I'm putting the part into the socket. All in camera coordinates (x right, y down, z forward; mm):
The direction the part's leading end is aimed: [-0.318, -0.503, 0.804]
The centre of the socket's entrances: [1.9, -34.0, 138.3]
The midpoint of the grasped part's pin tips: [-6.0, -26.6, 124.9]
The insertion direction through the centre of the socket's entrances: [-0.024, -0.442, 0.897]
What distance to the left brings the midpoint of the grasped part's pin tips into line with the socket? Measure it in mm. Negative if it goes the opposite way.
-8.2

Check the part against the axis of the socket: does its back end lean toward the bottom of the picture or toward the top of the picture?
down

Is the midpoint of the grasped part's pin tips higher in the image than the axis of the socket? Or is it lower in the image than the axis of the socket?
lower

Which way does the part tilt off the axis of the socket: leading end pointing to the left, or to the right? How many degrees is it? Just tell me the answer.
17° left
